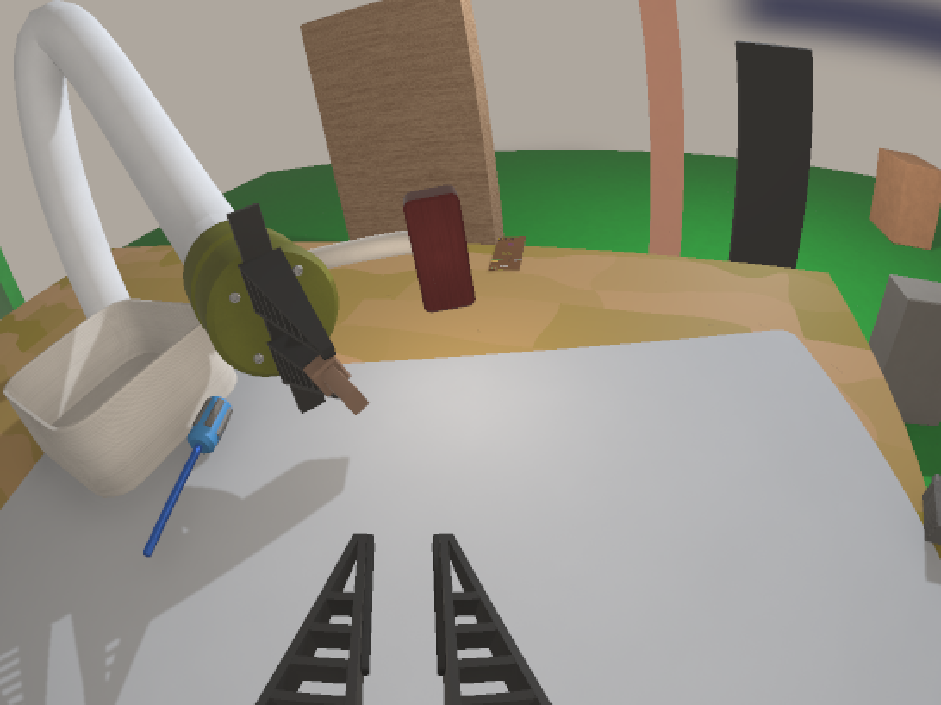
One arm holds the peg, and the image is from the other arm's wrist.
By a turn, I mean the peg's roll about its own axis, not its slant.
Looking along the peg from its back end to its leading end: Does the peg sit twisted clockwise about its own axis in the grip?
yes

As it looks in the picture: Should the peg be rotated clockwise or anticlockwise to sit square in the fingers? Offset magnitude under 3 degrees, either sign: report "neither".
clockwise

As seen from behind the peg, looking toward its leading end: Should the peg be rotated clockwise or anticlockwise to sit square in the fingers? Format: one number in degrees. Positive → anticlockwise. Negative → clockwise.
18.2

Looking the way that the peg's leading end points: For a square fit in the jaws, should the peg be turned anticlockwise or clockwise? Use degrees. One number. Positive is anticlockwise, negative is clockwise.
18.2
